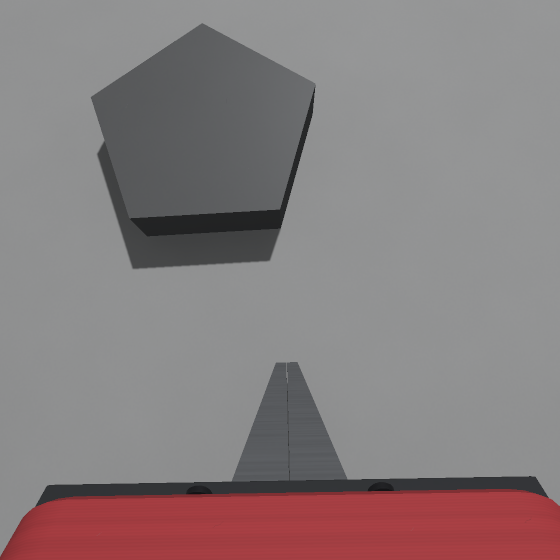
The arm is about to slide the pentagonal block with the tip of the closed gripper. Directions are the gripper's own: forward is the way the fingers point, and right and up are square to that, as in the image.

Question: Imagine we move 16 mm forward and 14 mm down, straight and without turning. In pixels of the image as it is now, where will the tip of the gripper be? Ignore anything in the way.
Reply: (286, 370)

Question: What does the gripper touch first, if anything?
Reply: The table
